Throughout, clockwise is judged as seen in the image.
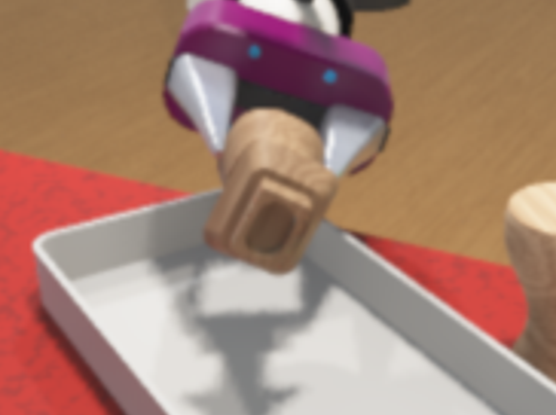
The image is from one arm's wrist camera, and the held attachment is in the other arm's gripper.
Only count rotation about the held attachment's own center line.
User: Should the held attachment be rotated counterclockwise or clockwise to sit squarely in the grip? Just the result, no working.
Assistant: Counterclockwise

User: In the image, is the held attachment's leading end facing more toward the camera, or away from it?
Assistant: Toward

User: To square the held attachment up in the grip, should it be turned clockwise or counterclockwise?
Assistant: Counterclockwise
